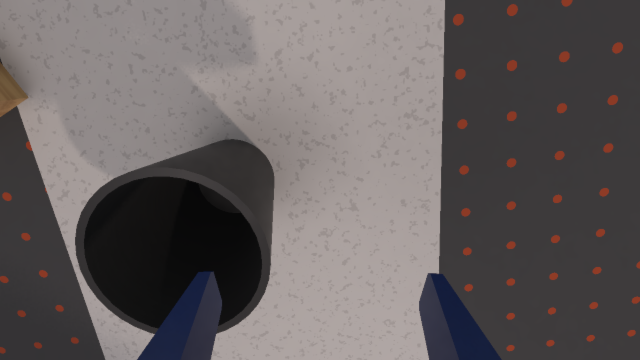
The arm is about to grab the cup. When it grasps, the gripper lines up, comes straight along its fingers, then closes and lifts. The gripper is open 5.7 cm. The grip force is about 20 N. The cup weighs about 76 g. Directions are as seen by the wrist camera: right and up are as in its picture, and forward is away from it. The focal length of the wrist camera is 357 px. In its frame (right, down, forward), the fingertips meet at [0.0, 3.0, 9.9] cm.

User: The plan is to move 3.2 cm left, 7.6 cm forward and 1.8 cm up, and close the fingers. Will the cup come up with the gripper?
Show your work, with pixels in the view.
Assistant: Open fingertips: [196, 202] and [312, 203]
Their height above the table: 7.2 cm
Way in: clear.
The fingers overlap it by 3.9 cm from their tips.
Width at the pads: 0.9 cm
Once gripped, the pads press on it about 15° from head-on.
Weight: about 76 g
Center of mass: [213, 207]
The pads can hold that.
Answer: Yes.

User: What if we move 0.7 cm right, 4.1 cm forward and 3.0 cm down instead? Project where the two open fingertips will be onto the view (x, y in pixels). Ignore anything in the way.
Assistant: [264, 332] and [410, 333]

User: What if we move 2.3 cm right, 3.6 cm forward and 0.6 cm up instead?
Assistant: [305, 241] and [456, 242]
